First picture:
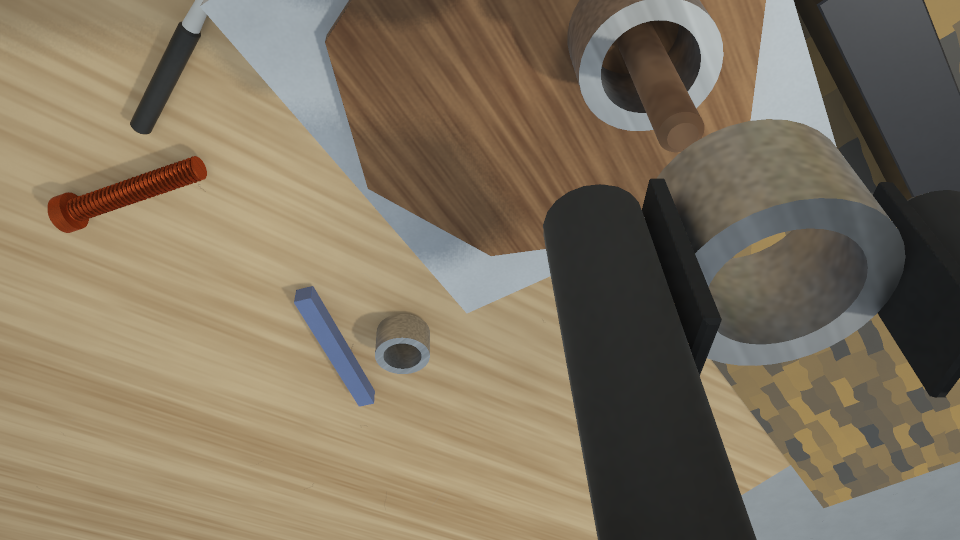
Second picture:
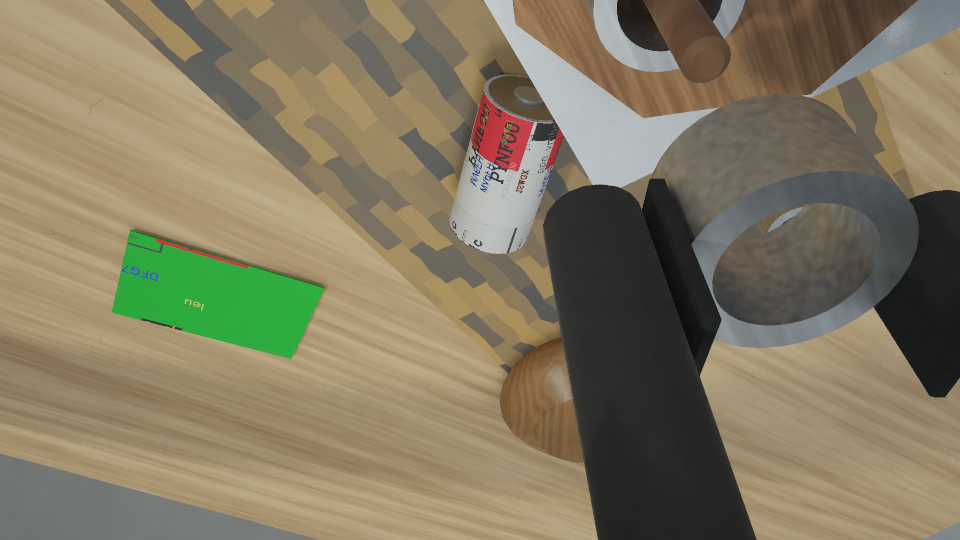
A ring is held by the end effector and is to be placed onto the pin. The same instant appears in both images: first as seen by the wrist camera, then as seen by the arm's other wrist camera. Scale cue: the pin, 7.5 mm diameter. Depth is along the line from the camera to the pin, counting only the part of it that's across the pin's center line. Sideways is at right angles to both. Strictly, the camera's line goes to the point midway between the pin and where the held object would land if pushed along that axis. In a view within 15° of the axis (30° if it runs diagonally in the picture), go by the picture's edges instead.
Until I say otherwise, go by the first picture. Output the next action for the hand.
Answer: It's lined up and straight, so guide it straight on.
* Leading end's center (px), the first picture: [741, 206]
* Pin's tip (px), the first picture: [682, 136]
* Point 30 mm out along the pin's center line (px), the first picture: [741, 260]
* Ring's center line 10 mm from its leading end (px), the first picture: [767, 256]
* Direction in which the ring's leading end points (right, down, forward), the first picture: [-0.05, -0.67, 0.74]
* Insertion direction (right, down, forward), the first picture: [-0.05, -0.67, 0.74]
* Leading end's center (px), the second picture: [748, 185]
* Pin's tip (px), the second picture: [707, 64]
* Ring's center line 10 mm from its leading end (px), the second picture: [776, 234]
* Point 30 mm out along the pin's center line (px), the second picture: [778, 181]
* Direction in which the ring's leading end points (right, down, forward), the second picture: [-0.05, -0.67, 0.74]
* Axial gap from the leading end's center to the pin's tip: 24 mm
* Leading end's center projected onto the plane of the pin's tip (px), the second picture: [697, 91]
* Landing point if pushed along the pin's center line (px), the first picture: [692, 111]

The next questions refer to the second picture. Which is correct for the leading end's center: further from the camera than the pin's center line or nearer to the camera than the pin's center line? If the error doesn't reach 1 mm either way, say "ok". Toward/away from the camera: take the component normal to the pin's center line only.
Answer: Further
